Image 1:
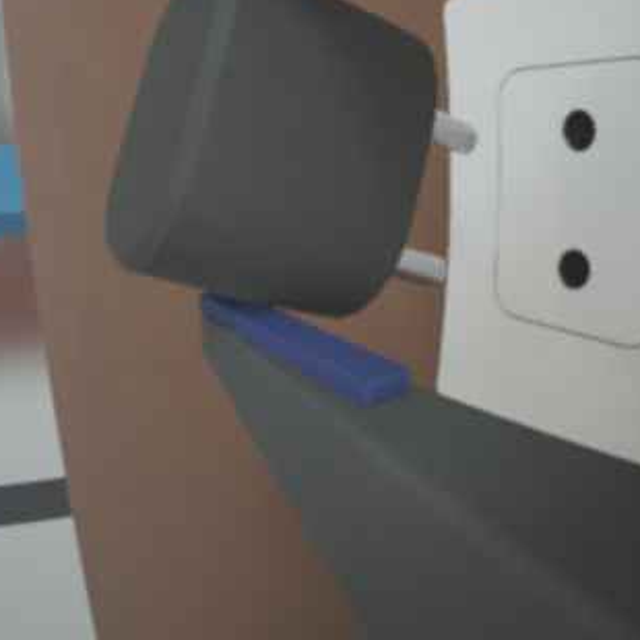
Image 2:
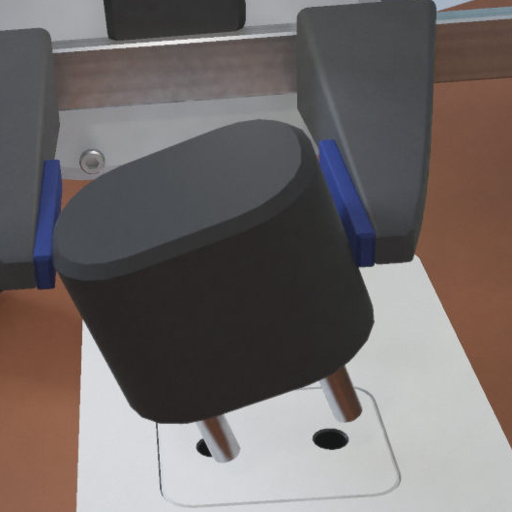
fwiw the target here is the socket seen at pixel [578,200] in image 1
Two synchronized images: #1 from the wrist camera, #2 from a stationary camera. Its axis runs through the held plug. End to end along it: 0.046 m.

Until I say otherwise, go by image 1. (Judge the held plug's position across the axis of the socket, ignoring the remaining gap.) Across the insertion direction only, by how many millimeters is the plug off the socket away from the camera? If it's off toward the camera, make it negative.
+13.9 mm

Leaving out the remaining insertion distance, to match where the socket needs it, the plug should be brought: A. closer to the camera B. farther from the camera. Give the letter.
A

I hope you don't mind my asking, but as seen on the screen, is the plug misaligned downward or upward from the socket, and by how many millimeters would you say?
Upward, 2.2 mm

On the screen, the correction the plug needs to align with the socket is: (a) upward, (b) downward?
(b) downward

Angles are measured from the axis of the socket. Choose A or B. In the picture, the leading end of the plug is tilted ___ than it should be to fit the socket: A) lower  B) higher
A
